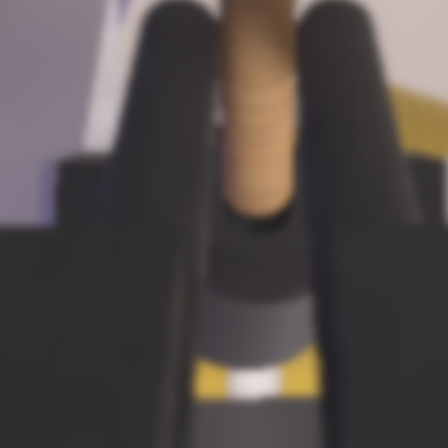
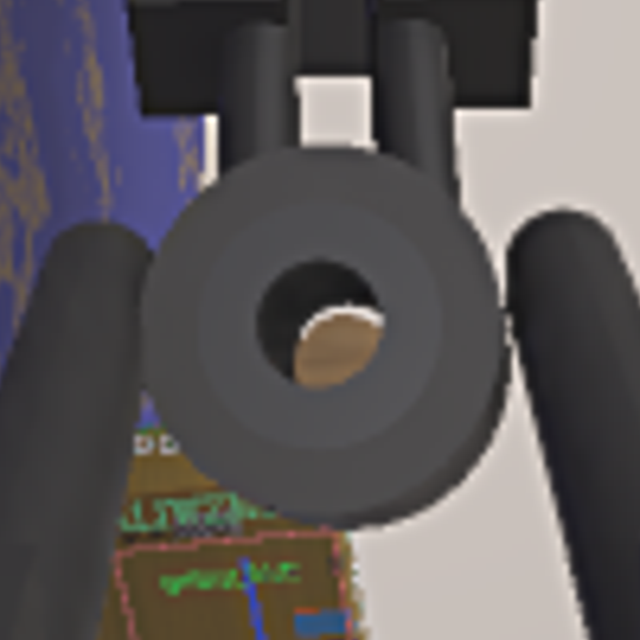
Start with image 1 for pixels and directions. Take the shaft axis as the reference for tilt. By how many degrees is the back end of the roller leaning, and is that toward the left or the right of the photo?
7°, toward the left.
